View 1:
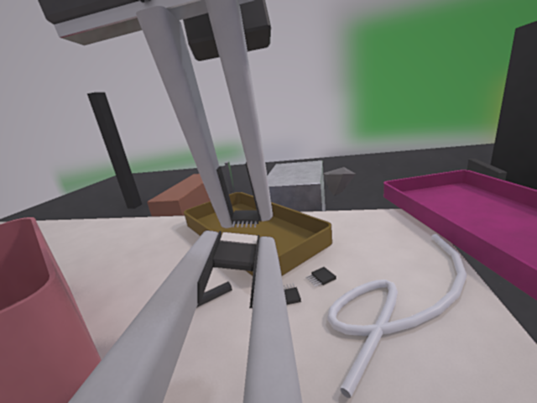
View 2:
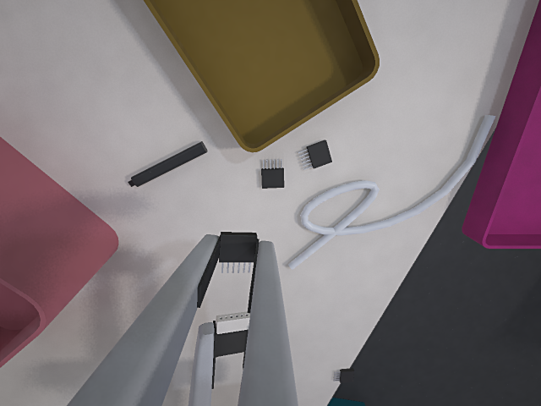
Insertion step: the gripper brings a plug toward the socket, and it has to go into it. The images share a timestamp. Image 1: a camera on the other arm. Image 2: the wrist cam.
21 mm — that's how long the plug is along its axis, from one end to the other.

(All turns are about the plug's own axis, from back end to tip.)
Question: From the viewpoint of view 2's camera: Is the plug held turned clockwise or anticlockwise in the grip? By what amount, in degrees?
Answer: anticlockwise, 12°
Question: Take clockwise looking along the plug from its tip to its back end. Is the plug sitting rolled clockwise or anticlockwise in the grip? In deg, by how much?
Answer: clockwise, 12°
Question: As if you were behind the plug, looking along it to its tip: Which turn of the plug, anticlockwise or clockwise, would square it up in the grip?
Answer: clockwise
